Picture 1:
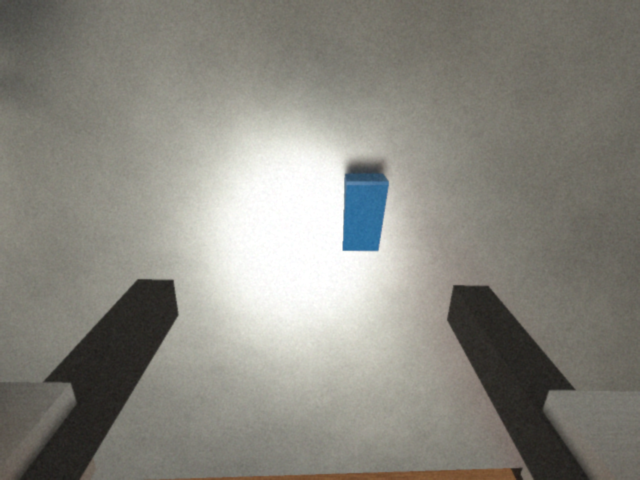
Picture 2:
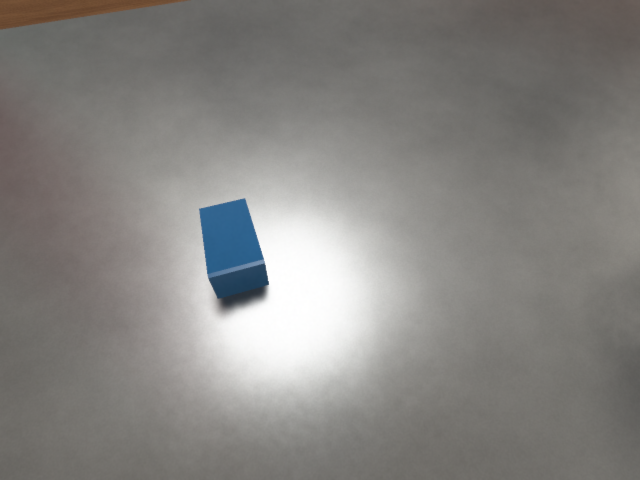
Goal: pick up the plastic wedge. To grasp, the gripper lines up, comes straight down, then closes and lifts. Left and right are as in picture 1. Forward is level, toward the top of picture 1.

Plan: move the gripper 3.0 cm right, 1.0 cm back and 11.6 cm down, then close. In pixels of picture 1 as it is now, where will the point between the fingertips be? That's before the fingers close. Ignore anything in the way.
(366, 209)

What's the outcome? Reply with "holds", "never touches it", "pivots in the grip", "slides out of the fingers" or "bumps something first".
holds

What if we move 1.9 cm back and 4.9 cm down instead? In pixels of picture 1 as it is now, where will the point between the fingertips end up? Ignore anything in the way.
(315, 277)

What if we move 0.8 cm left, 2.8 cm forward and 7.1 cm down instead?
(296, 160)
